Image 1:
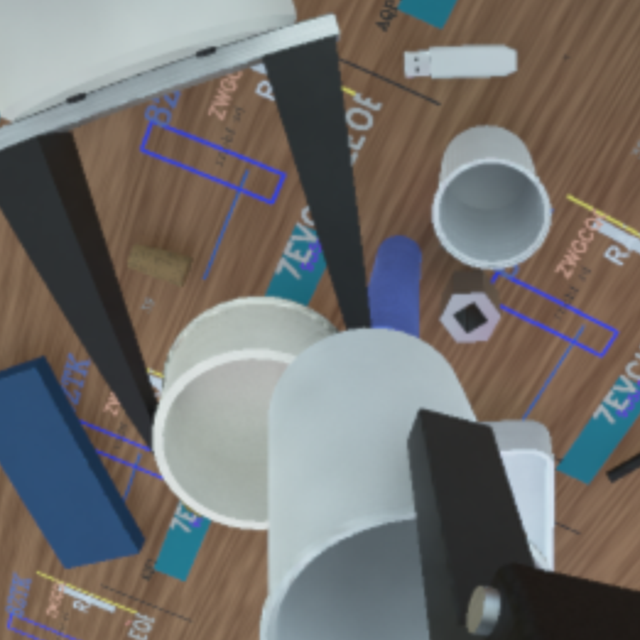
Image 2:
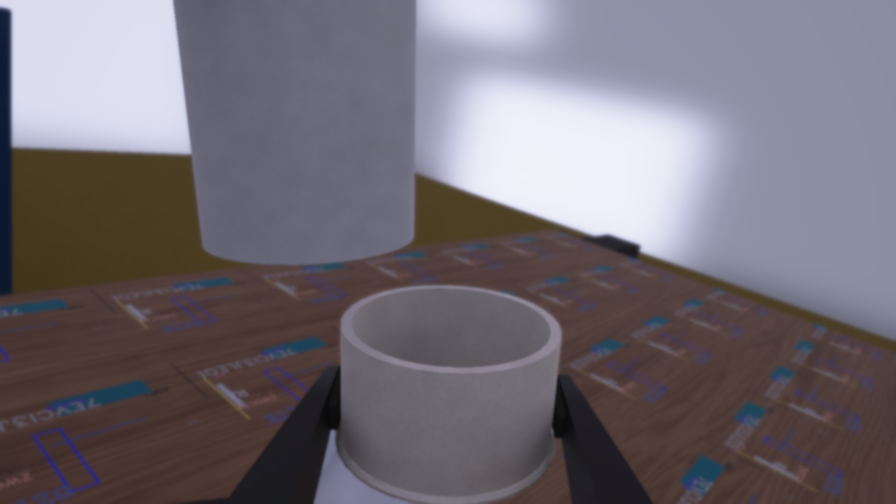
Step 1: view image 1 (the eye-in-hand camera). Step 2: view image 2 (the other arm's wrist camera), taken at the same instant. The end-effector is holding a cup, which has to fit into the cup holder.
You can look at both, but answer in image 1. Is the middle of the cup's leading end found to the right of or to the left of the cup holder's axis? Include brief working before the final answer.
Tip at (367, 417), cup holder at (256, 444)
Gap along the axis ≈ 23.4 mm
Pushed straight in, it lands at (361, 371)
Its miss has a component of 105.8 px right
Scale that way ≈ 3.95 px/mm
Offset = 105.8 / 3.95 = 26.8 mm
Final answer: right
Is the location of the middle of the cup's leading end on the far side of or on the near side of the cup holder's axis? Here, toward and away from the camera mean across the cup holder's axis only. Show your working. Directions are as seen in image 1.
Image 1: tip at (367, 417), cup holder at (256, 444)
Image 2: tip at (312, 236), cup holder at (451, 321)
Let g be the gap along the axis, d the offset away from image 1's camera, and s the offset to the right in image 1
s ≈ 26.8 mm
In image 1 it looks -8.0 mm out along the axis: 0.51 g + 0.85 d - 0.09 s = -8.0
In image 2 it looks 16.8 mm out along the axis: 0.92 g + 0.37 d + 0.1 s = 16.8
Solving: g = 23.7 mm, d = -20.8 mm
Final answer: near side
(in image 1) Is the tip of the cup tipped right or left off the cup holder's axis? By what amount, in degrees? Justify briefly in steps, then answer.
Tip at (367, 417)
50 mm back along its center line: (396, 553)
If it were straight, that would be at (384, 552)
The difference has a component of 12.0 px right
At about 5.5 px/mm, that's 12.0 / 5.5 = 2.2 mm
Its tail end leans asin(2.2 / 50) = 3° that way, so its tip points left
Final answer: left, 3°
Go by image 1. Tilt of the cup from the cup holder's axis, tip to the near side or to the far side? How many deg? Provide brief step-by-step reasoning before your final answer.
If it were straight, the cup would be seen about 29° from end-on
It's seen about 30° from end-on
Its tail end leans 30 - 29 = 1° to the far side, so its tip points to the near side
Final answer: near side, 1°
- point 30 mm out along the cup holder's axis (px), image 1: (251, 510)
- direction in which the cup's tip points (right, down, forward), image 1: [-0.11, -0.59, 0.80]
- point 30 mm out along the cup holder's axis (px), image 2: (457, 203)
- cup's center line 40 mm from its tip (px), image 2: (301, 43)
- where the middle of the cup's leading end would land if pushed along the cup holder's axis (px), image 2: (313, 335)
